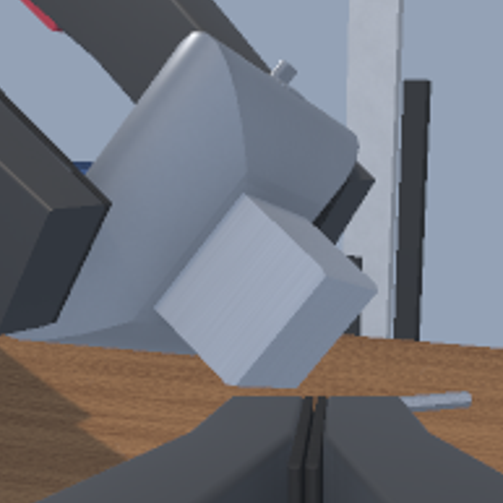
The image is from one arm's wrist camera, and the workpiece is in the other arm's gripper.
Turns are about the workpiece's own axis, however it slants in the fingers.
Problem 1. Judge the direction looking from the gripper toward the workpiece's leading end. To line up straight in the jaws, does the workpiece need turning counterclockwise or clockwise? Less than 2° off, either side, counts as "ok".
clockwise
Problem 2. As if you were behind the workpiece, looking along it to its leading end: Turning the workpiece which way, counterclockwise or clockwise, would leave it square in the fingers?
clockwise
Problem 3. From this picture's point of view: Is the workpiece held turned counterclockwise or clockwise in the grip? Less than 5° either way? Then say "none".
clockwise
